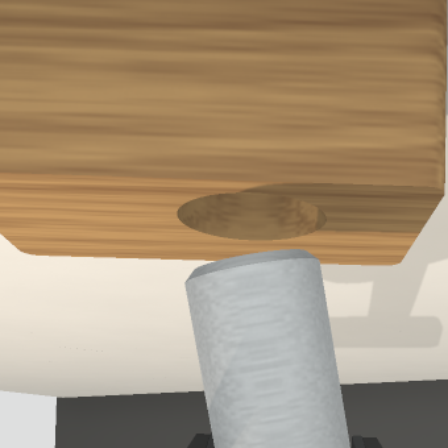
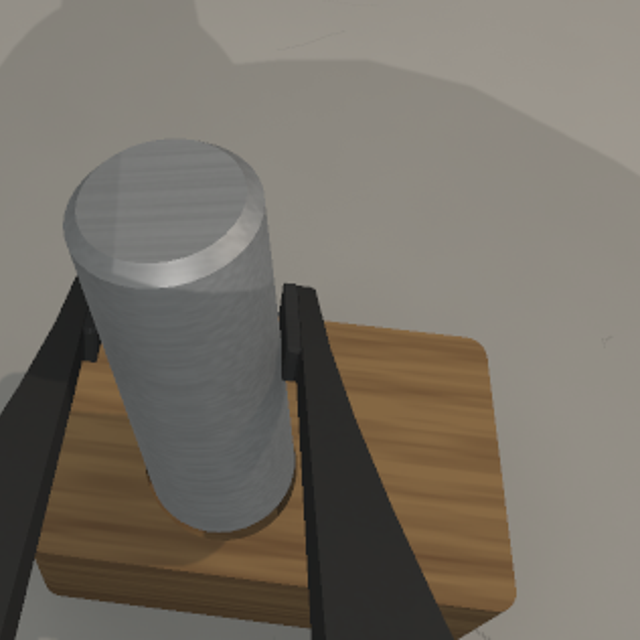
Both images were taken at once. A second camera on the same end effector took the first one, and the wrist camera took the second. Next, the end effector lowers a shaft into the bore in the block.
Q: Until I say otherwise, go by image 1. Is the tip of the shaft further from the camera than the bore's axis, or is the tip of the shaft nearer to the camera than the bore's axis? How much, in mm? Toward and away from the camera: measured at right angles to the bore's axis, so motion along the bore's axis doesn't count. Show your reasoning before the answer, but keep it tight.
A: Image 1: leading end at (250, 261), bore at (252, 218)
Image 2: leading end at (222, 464), bore at (221, 459)
Let g be the gap along the axis, d the offset away from image 1's camera, and s the offset to the right in image 1
s ≈ -0.1 mm
In image 1 it looks 7.7 mm out along the axis: 0.95 g + 0.3 d = 7.7
In image 2 it looks -0.8 mm out along the axis: 0.33 g + 0.94 d - 0.08 s = -0.8
Solving: g = 9.4 mm, d = -4.2 mm
So: Nearer, 4.2 mm

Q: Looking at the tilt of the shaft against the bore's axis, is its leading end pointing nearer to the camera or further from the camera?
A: Nearer

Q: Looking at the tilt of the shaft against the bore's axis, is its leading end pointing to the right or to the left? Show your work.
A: Leading end at (250, 261)
30 mm back along its center line: (278, 420)
If it were straight, that would be at (246, 423)
The difference has a component of 31.8 px to the right
At about 5.37 px/mm, that's 31.8 / 5.37 = 5.9 mm
Its back end leans asin(5.9 / 30) = 11° that way, so its leading end points to the left
So: Left
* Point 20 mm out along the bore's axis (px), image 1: (249, 322)
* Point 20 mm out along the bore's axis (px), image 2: (229, 418)
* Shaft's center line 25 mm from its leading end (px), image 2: (204, 386)
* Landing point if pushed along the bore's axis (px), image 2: (219, 481)
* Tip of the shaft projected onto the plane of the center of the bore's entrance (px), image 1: (251, 211)
